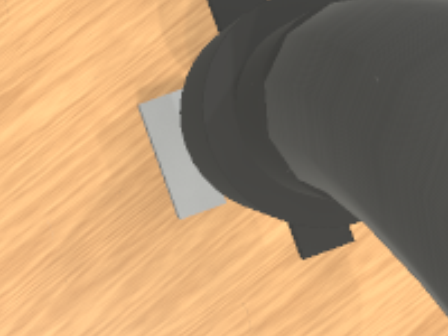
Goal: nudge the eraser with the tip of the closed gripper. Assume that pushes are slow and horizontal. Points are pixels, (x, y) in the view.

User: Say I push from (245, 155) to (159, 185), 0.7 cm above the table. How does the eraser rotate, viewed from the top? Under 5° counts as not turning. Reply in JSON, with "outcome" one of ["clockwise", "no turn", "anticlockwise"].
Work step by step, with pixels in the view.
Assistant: In the view, it goes mostly left.
The center of mass is at (181, 153).
The push's line passes below the center of mass.
Pushing left, below the center of mass, turns it clockwise.
Answer: {"outcome": "clockwise"}
